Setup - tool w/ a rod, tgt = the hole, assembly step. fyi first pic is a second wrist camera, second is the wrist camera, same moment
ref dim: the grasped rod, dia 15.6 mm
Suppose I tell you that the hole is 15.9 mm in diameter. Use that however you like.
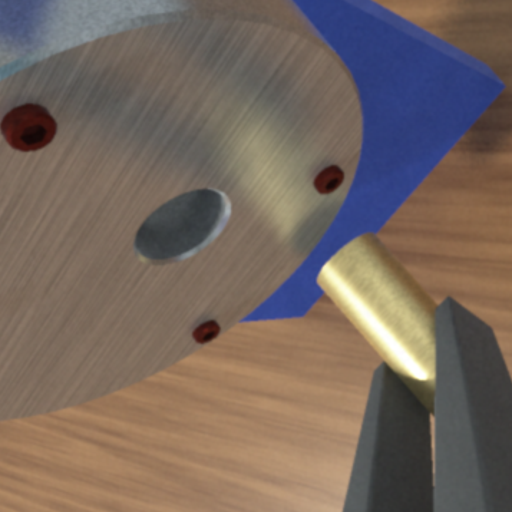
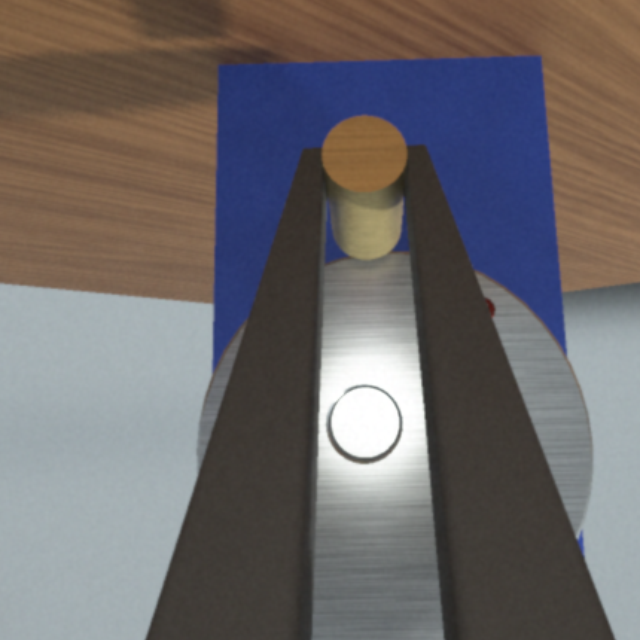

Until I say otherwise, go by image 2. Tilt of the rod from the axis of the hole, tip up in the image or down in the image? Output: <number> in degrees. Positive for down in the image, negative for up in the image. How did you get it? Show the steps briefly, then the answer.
Tip at [366, 227]
30 mm back along its center line: [365, 171]
If it were straight, that would be at [365, 192]
The difference has a component of 20.8 px up in the image
At about 5.01 px/mm, that's 20.8 / 5.01 = 4.2 mm
Its back end leans asin(4.2 / 30) = 8° that way, so its tip points down in the image
=> 8
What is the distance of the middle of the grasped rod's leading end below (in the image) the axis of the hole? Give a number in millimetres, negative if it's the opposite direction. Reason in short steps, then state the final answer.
Tip at [366, 227], hole at [364, 423]
Gap along the axis ≈ 4.2 mm
Pushed straight in, it lands at [366, 231]
Its miss has a component of 192.1 px up in the image
Scale that way ≈ 4.45 px/mm
Offset = 192.1 / 4.45 = 43.2 mm
=> -43.2
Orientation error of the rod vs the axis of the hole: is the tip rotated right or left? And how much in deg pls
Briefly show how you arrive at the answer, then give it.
Tip at [366, 227]
30 mm back along its center line: [365, 171]
If it were straight, that would be at [365, 192]
The difference has a component of 0.7 px left
At about 5.21 px/mm, that's 0.7 / 5.21 = 0.1 mm
Its back end leans asin(0.1 / 30) = 0° that way
=> 0°
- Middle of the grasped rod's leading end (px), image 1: [346, 258]
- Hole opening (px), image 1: [183, 228]
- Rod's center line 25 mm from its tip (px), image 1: [425, 349]
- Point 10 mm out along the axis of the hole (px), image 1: [217, 275]
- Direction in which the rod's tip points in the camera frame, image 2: [0.02, 0.38, 0.93]
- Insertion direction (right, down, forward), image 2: [0.02, 0.24, 0.97]
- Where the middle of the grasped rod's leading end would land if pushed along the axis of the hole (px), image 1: [334, 243]
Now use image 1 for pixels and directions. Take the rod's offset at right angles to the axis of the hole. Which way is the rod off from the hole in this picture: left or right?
right
